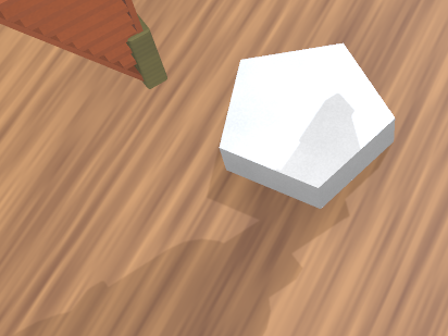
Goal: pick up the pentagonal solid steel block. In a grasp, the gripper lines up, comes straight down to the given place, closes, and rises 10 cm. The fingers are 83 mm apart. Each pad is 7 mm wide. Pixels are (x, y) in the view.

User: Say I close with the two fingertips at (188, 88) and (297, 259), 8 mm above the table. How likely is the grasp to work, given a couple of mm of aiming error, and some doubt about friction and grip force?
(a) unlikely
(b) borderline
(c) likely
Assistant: a
